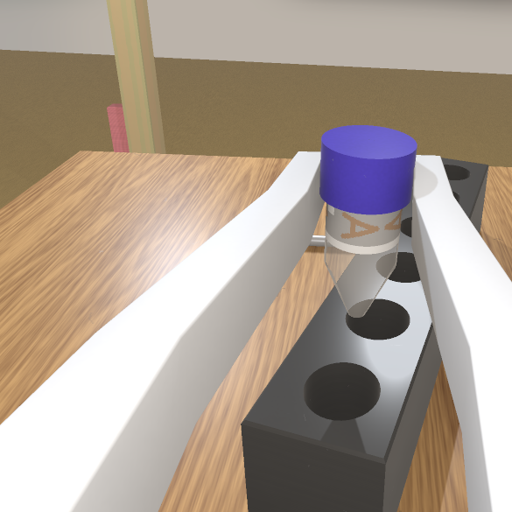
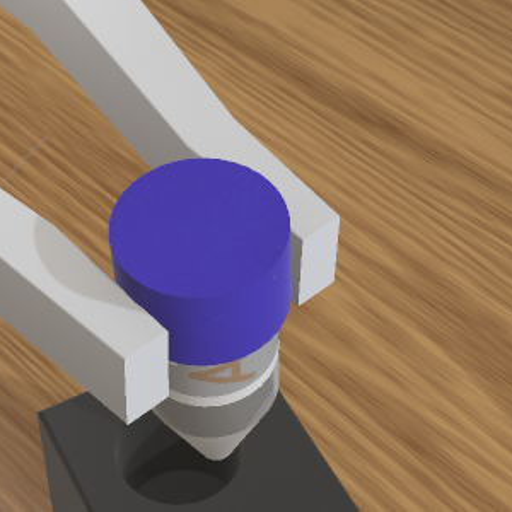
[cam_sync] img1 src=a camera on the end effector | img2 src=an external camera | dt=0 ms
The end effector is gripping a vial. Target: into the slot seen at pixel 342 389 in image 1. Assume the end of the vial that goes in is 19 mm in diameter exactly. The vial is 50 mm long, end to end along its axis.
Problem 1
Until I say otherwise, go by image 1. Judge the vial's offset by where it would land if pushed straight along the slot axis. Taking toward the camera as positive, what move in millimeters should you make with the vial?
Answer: 11.8 mm
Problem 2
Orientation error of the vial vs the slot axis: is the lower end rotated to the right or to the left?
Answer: Left
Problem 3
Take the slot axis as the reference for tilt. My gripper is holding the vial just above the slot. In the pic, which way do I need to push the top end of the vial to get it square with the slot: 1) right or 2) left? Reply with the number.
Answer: 2
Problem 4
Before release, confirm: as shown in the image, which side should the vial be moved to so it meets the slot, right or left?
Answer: Left
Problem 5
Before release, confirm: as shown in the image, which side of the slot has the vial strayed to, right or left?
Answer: Right
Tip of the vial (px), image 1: (356, 312)
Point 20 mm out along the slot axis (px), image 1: (343, 329)
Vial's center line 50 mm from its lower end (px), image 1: (369, 142)
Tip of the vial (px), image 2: (216, 446)
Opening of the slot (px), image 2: (179, 447)
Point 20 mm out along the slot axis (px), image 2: (175, 372)
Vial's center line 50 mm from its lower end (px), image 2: (199, 226)
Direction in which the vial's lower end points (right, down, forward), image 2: [0.05, 0.73, 0.68]
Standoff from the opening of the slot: 16.2 mm
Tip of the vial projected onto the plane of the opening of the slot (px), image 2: (218, 506)
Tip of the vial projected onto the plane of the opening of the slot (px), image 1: (355, 358)
